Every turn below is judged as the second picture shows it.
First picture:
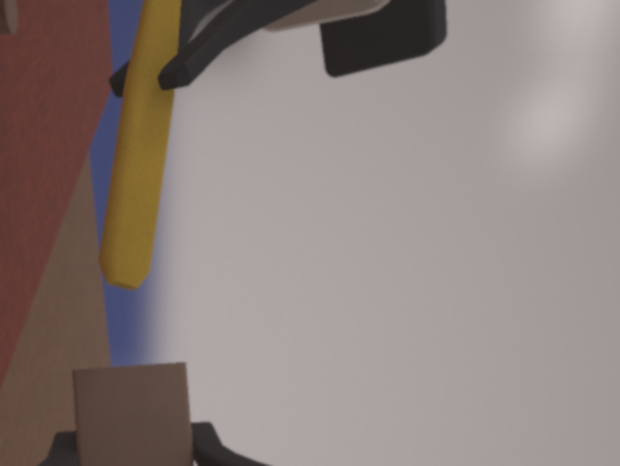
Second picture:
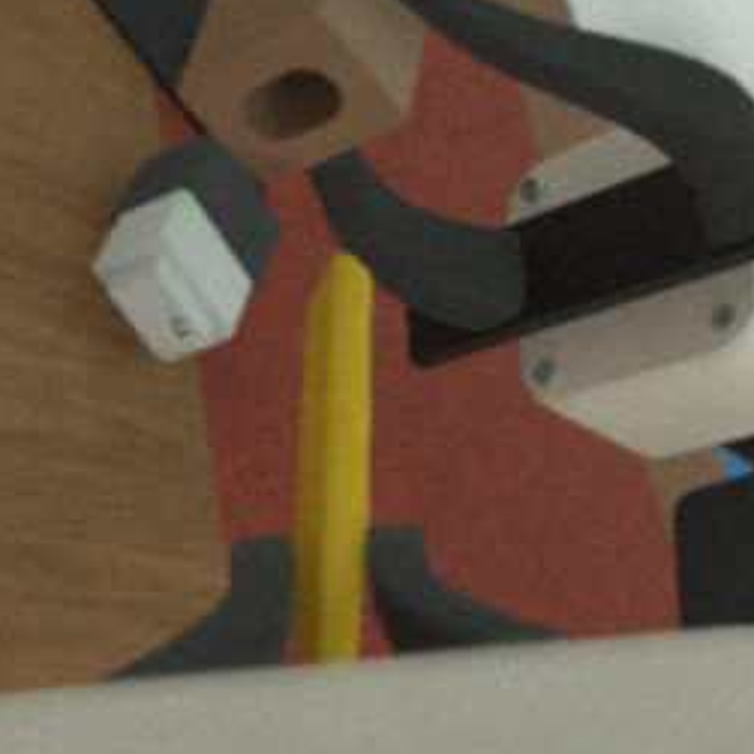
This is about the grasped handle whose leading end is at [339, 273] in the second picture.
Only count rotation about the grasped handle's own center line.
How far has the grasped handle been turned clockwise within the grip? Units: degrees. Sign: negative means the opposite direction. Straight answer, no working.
27.2
